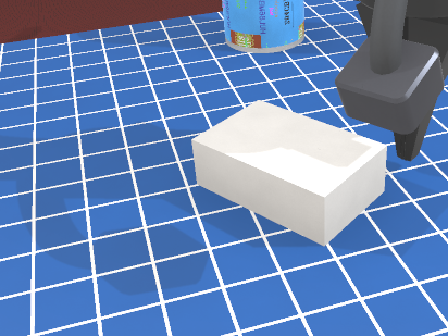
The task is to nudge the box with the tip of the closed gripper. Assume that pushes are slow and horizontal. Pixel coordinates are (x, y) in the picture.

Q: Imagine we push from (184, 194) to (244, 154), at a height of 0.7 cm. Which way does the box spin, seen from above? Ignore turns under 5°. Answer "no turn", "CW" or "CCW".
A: CW
